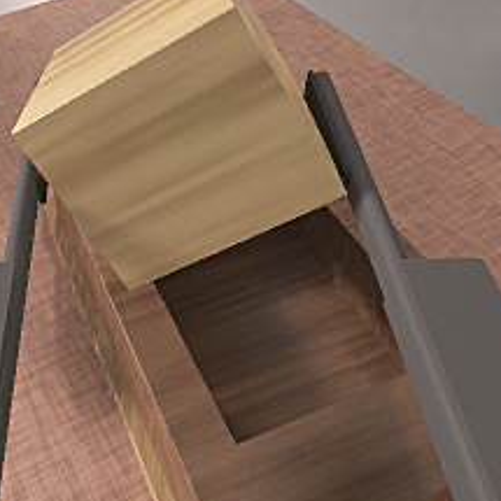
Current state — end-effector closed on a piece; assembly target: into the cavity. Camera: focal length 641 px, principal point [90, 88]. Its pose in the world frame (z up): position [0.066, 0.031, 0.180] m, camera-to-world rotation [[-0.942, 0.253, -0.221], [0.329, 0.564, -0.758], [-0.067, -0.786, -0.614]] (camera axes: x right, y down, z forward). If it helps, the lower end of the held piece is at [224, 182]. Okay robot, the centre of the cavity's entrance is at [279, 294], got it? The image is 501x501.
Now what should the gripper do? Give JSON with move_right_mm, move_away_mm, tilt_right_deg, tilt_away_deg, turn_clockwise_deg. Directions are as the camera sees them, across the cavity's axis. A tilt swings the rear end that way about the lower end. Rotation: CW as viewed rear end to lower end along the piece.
{"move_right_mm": 17.1, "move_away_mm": -11.0, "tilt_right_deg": 34, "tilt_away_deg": -8, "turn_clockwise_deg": -21}
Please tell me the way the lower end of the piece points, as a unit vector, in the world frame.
[-0.38, 0.43, -0.82]
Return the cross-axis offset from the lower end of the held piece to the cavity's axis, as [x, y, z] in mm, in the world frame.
[-7.3, 19.0, 0.0]
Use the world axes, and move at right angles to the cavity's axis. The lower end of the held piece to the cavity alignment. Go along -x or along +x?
-x
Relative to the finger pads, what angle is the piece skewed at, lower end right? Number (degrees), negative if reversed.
+31
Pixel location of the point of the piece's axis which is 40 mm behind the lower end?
[141, 55]
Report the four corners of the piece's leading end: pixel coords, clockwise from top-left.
[142, 174], [302, 93], [348, 195], [130, 291]
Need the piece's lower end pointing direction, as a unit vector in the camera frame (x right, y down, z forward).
[0.55, 0.79, 0.26]
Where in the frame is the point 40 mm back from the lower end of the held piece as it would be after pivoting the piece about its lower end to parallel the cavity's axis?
[236, 53]
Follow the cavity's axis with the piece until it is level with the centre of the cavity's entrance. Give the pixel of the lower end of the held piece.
[219, 247]
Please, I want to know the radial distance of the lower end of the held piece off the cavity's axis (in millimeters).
20.4 mm
